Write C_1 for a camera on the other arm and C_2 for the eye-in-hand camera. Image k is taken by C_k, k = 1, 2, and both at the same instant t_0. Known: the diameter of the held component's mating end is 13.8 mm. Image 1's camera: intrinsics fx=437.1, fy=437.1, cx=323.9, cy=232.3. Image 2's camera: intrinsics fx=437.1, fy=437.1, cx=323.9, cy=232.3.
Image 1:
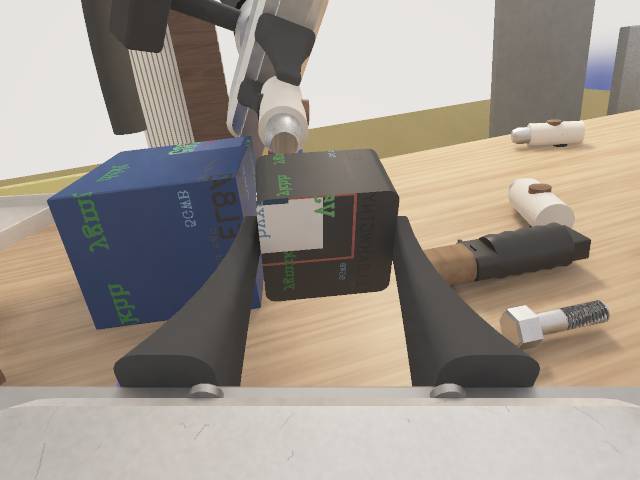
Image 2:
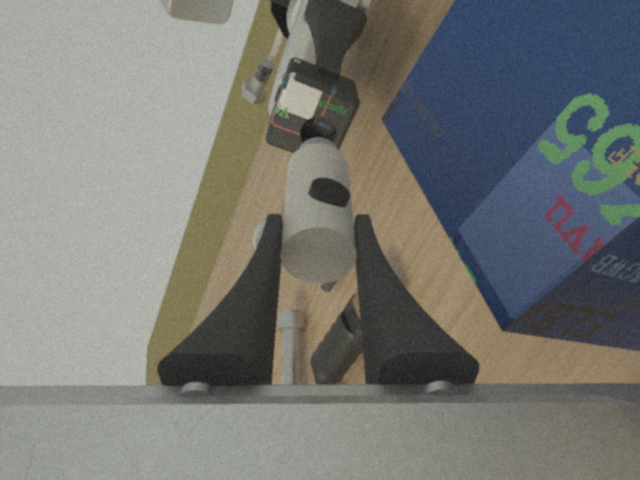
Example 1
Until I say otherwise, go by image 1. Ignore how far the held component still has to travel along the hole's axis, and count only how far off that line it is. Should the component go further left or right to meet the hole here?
right

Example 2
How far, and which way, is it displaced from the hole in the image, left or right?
9.3 mm left

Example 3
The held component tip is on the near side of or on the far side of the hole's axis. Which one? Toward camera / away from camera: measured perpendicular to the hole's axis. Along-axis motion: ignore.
Near side

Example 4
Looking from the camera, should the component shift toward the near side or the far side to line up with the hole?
Far side

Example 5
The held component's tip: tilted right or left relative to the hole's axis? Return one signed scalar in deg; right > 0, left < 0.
-2

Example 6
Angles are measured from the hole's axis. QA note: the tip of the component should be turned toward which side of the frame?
Right

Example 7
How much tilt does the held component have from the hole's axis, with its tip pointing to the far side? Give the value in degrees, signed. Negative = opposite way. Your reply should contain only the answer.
-1
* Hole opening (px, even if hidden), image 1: (326, 209)
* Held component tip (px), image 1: (284, 144)
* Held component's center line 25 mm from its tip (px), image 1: (282, 118)
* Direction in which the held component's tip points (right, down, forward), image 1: [0.10, 0.58, -0.81]
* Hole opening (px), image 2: (318, 133)
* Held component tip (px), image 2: (318, 150)
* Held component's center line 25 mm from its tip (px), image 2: (318, 191)
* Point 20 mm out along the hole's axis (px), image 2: (318, 155)
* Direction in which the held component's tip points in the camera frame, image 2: [-0.01, -0.63, 0.78]
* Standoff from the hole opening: 37.7 mm
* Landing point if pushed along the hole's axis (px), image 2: (318, 109)
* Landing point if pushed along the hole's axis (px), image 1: (292, 200)
